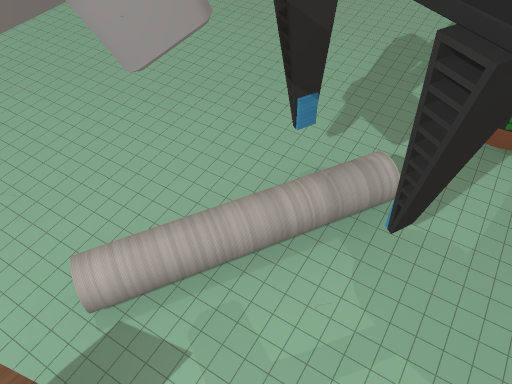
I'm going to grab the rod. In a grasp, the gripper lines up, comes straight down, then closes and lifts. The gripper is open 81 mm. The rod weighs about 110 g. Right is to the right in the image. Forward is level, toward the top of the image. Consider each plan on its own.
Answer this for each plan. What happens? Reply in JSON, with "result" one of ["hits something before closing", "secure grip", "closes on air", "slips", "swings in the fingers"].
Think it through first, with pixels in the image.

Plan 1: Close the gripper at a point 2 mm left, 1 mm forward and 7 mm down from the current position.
Open fingertips: [302, 135] and [386, 228]
Their height above the table: 27 mm
Way in: clear.
The fingers overlap it by 3 mm from their tips.
They meet a corner or a slope.
That's too steep for friction to hold.
Answer: {"result": "slips"}

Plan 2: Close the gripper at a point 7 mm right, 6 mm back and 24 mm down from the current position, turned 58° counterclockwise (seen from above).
Open fingertips: [284, 202] and [425, 209]
Their height above the table: 10 mm
Way in: a finger hits the rod at [283, 188].
Answer: {"result": "hits something before closing"}

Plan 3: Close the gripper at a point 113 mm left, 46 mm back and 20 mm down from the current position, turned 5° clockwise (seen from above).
Open fingertips: [120, 209] and [149, 338]
Their height above the table: 14 mm
Way in: clear.
The fingers overlap it by 16 mm from their tips.
Width at the pads: 29 mm
Once gripped, the pads press on it head-on.
Weight: about 110 g
Center of mass: [247, 224], 64 mm horizontally from the middle of where it's gripped
The pads can hold that.
Answer: {"result": "secure grip"}

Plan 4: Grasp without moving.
Open fingertips: [306, 127] and [395, 221]
Their height above the table: 34 mm
Way in: clear.
Between the pads: nothing. They close 4 mm short of it.
Answer: {"result": "closes on air"}
